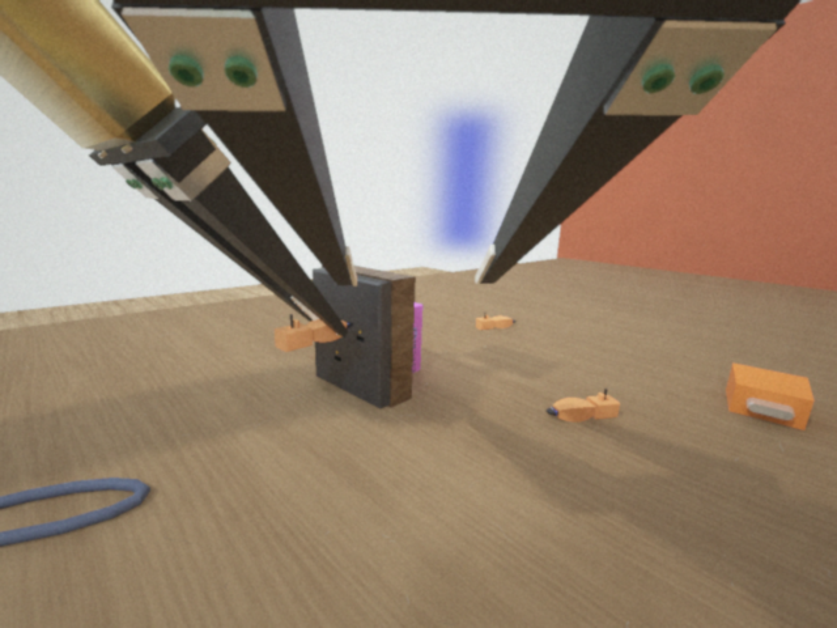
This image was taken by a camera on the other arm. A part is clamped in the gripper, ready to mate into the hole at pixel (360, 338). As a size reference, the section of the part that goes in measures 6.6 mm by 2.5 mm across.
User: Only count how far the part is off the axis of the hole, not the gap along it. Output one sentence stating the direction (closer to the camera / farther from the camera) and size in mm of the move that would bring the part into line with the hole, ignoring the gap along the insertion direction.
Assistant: Move it 5 mm farther from the camera.
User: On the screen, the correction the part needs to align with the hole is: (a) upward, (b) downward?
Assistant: (b) downward
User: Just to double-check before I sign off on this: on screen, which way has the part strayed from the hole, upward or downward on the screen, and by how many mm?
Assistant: Upward, 10 mm
